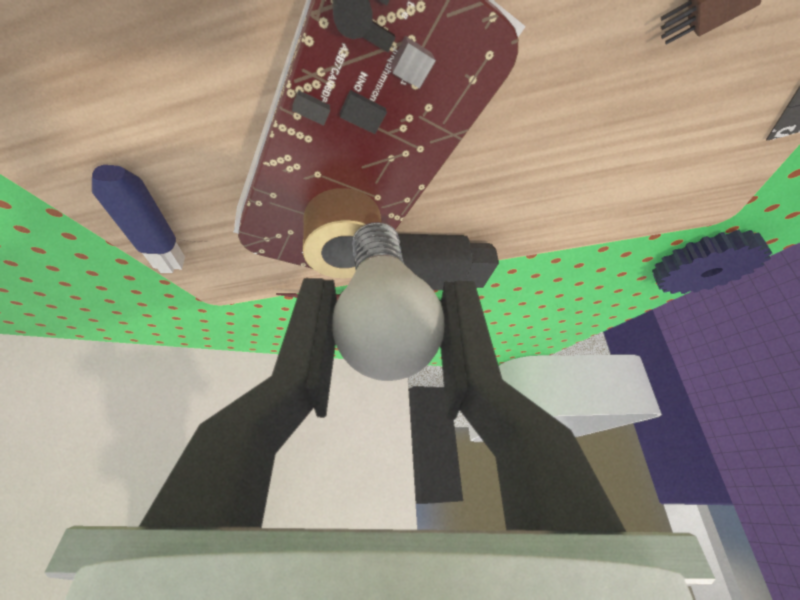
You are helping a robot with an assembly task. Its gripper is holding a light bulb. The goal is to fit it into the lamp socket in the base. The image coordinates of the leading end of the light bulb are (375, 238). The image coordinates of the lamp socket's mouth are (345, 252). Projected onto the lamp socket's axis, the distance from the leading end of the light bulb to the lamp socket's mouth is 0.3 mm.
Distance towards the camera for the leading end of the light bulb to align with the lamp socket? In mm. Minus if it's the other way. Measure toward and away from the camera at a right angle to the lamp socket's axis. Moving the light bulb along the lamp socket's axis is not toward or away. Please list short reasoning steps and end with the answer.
Leading end at (375, 238), lamp socket at (345, 252)
Gap along the axis ≈ 0.3 mm
Pushed straight in, it lands at (374, 238)
Its miss has a component of 11.5 px nearer to the camera
Scale that way ≈ 2.34 px/mm
Offset = 11.5 / 2.34 = 4.9 mm
=> -4.9
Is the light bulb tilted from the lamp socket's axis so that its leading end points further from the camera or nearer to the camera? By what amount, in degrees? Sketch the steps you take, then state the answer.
Leading end at (375, 238)
30 mm back along its center line: (388, 321)
If it were straight, that would be at (387, 323)
The difference has a component of 1.2 px nearer to the camera
At about 2.16 px/mm, that's 1.2 / 2.16 = 0.6 mm
Its tail end leans asin(0.6 / 30) = 1° that way, so its leading end points further from the camera
=> Further, 1 deg
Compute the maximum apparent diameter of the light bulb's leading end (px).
45 px
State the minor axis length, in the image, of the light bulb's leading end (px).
33 px
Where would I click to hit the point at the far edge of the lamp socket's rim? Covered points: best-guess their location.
(347, 268)
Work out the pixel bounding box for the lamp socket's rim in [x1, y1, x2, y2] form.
[321, 235, 369, 268]
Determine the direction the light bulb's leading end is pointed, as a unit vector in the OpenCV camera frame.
[-0.14, -0.78, 0.60]
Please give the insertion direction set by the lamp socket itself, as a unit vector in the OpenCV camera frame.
[-0.14, -0.80, 0.59]
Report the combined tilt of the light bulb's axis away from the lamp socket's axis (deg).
1 deg
